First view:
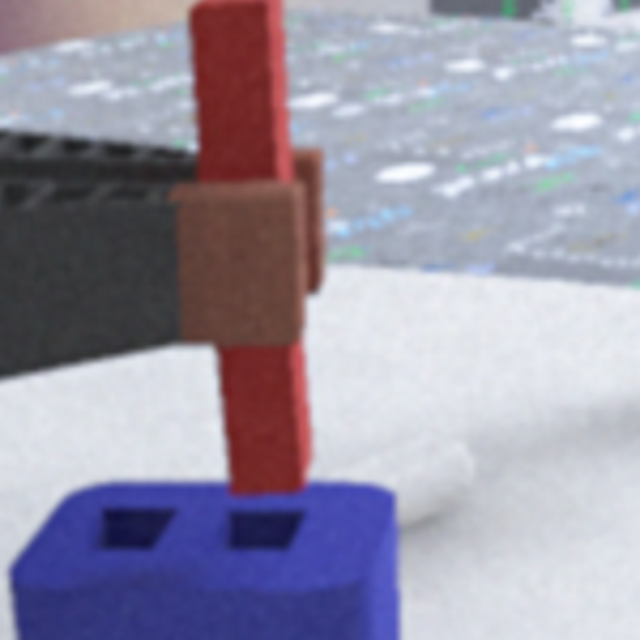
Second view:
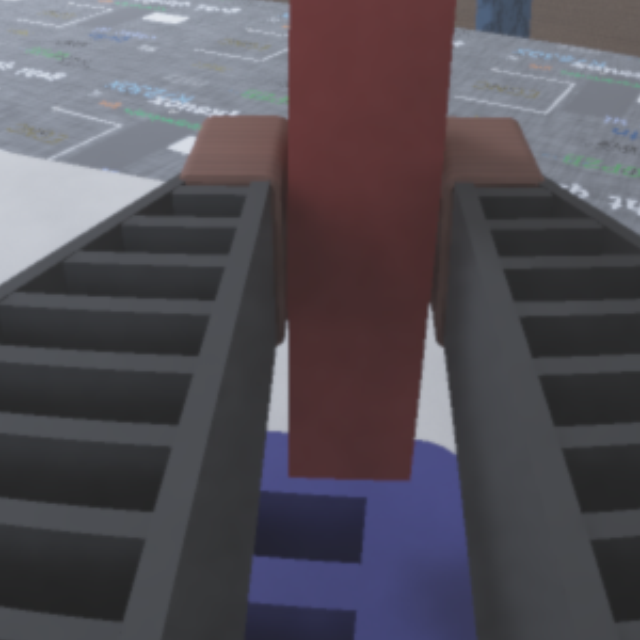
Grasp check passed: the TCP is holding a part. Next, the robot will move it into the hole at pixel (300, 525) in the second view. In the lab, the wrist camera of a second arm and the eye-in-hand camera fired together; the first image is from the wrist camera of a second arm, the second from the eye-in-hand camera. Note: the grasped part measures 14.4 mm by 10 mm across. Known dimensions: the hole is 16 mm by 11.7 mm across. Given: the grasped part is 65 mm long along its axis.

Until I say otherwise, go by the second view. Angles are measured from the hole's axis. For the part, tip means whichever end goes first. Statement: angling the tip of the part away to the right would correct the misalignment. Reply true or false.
true
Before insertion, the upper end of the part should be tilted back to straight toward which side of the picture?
Left
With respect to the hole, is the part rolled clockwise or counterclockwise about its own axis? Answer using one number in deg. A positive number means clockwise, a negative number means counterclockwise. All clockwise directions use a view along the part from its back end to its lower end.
-3.9
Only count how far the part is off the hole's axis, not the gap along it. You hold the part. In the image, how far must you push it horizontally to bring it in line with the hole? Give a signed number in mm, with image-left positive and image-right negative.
+6.2 mm
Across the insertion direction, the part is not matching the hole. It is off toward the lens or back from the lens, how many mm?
Back from the lens, 3.1 mm.
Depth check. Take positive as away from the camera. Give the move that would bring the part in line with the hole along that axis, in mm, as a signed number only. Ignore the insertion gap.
-3.1
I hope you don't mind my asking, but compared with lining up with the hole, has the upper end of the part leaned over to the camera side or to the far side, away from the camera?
Camera side
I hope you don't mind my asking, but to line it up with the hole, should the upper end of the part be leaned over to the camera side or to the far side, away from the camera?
Far side
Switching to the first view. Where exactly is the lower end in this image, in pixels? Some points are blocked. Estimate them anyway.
x=273, y=477
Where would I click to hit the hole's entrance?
x=258, y=529
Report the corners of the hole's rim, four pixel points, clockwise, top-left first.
x=228, y=508, x=308, y=509, x=289, y=550, x=205, y=550
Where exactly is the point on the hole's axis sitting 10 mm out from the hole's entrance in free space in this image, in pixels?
x=254, y=460
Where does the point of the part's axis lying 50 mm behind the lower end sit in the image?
x=242, y=109
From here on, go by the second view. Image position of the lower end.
x=349, y=454
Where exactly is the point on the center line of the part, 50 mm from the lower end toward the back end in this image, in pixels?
x=368, y=68
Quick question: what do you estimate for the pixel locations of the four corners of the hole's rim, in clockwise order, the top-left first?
x=245, y=489, x=366, y=497, x=361, y=563, x=230, y=553
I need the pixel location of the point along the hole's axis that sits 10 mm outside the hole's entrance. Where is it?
x=298, y=470
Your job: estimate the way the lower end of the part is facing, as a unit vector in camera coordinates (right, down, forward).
[-0.03, 0.91, 0.41]
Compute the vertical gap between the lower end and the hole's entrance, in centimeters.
0.96 cm
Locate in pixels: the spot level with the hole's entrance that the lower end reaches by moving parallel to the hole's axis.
x=349, y=507
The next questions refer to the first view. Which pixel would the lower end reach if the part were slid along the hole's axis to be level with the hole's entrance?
x=276, y=544
